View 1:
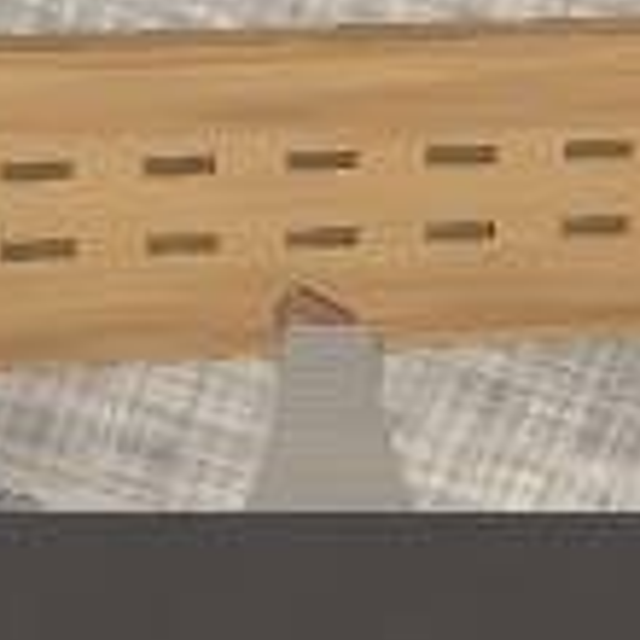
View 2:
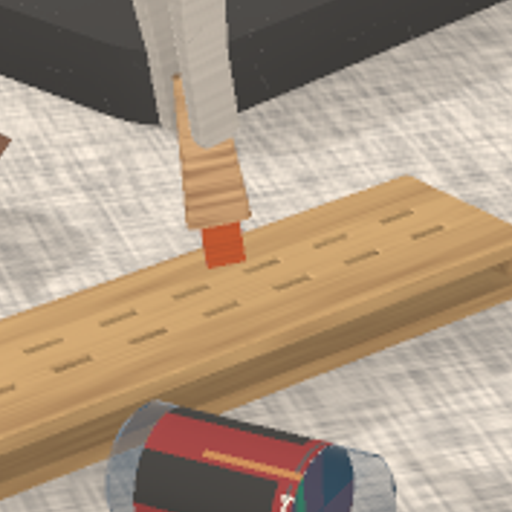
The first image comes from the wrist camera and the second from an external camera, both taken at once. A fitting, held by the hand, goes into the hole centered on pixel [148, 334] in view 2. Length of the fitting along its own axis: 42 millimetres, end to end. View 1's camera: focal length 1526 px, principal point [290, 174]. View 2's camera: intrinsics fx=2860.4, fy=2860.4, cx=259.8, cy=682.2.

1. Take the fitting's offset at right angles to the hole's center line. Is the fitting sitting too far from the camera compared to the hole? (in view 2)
Yes
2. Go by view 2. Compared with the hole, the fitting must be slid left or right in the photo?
Left
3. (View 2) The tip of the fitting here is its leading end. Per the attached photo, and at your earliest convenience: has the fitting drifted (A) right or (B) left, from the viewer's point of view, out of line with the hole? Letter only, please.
A
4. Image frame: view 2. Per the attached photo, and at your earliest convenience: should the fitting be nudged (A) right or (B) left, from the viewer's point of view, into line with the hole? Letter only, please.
B
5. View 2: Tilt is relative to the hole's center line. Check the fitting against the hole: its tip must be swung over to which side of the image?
Left
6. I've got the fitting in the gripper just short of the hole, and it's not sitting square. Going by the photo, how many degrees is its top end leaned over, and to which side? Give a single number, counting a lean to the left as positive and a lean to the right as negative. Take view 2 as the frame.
6°
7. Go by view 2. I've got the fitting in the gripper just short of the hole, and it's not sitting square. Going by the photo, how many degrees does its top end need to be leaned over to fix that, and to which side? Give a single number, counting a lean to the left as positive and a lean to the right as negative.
-6°
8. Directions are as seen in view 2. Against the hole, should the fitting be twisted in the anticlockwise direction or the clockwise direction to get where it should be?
anticlockwise
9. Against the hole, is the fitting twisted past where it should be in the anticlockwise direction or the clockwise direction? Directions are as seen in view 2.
clockwise
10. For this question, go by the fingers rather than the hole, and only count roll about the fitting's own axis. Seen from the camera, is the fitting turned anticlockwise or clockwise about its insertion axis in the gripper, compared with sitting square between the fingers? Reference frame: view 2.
Clockwise
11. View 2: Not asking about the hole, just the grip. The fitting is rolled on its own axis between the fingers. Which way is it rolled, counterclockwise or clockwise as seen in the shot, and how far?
Clockwise, 28°
